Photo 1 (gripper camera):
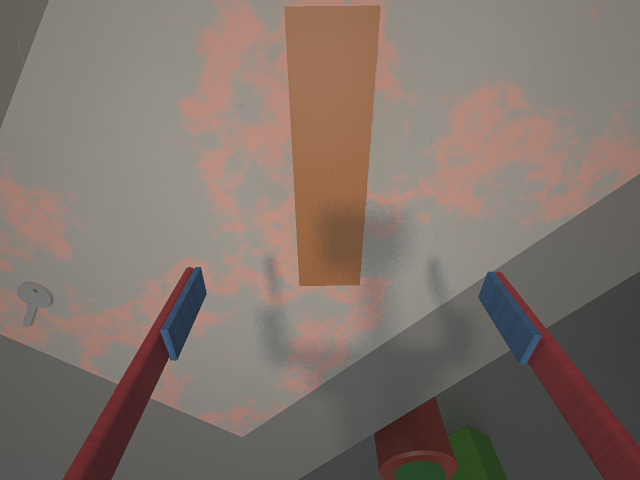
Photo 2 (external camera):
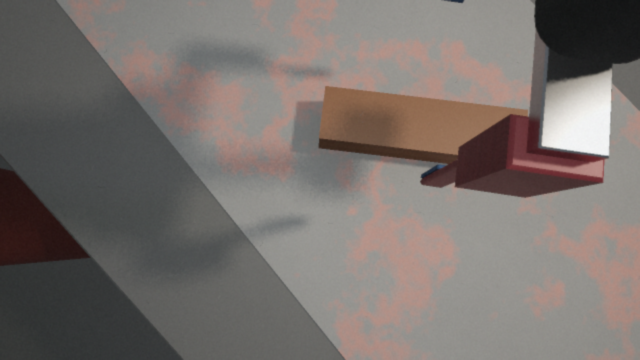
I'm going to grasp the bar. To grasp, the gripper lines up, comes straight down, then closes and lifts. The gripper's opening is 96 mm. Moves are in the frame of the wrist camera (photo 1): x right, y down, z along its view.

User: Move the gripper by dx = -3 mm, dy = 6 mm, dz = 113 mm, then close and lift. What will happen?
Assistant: It's held firmly, and lifts cleanly.

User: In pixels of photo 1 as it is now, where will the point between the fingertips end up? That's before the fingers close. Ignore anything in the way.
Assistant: (327, 269)

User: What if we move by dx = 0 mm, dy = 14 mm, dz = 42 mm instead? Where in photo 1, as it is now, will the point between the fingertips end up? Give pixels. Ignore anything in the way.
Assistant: (337, 299)

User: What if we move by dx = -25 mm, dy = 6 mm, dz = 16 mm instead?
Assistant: (278, 291)

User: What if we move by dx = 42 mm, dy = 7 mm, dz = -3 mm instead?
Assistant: (470, 303)

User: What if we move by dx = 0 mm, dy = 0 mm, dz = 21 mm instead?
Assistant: (340, 275)
